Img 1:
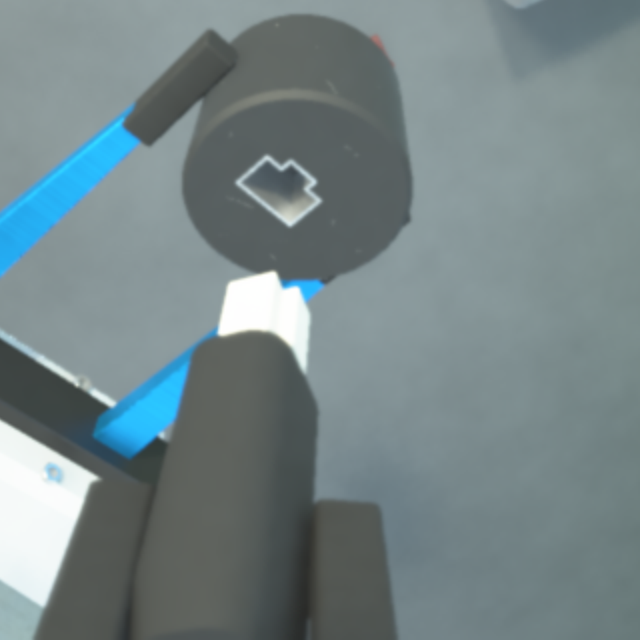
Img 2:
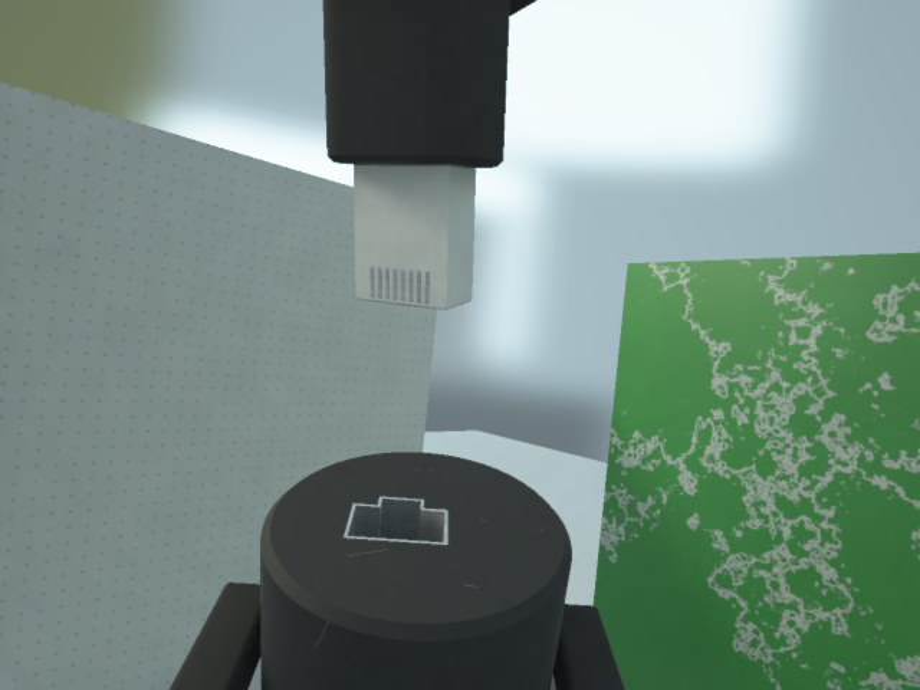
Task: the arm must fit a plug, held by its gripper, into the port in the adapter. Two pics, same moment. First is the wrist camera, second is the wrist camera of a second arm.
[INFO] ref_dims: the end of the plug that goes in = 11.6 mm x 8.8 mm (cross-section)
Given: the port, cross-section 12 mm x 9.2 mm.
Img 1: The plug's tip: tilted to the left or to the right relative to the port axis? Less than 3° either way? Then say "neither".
neither

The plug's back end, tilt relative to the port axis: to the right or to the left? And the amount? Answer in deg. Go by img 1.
1° left

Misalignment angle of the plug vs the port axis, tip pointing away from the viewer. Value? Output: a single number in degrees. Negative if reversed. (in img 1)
+4

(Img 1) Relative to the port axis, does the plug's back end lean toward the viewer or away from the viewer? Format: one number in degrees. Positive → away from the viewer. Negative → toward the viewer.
-4

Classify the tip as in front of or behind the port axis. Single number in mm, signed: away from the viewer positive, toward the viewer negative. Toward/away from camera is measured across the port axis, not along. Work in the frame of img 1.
-0.1

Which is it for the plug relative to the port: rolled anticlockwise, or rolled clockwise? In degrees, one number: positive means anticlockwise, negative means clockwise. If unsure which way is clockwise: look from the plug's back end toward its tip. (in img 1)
-27

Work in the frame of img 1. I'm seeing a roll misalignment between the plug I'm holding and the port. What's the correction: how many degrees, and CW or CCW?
27° CCW

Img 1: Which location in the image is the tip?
[266, 309]

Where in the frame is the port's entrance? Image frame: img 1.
[278, 191]

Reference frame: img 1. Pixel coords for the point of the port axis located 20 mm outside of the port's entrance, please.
[270, 266]

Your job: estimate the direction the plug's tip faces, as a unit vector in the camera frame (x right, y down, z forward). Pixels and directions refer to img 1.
[0.04, -0.47, 0.88]

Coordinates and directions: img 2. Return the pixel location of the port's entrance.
[398, 523]

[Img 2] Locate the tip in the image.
[414, 300]

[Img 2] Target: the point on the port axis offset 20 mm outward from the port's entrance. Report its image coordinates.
[408, 377]

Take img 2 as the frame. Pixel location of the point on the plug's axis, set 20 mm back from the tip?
[415, 116]

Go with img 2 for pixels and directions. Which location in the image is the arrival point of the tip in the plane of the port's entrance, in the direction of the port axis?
[398, 523]

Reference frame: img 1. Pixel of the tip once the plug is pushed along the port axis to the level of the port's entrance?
[279, 191]
